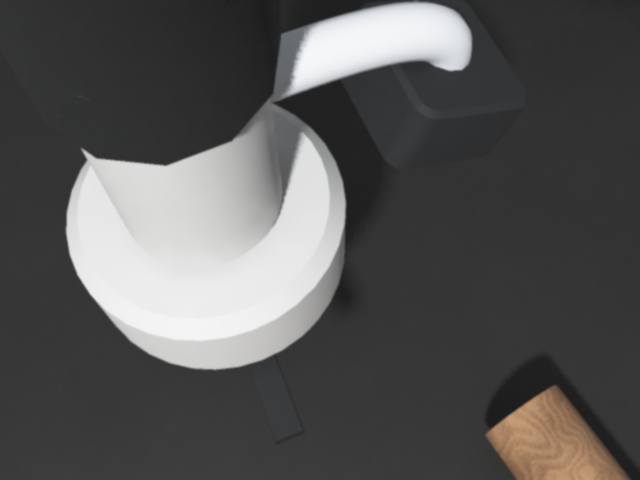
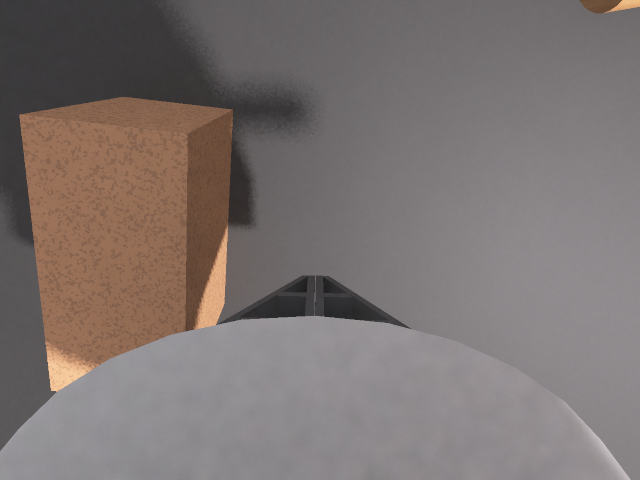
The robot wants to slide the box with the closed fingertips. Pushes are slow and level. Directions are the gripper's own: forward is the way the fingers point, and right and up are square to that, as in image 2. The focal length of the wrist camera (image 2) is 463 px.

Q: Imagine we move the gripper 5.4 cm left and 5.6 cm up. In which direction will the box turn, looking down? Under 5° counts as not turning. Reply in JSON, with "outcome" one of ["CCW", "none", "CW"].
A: {"outcome": "CCW"}
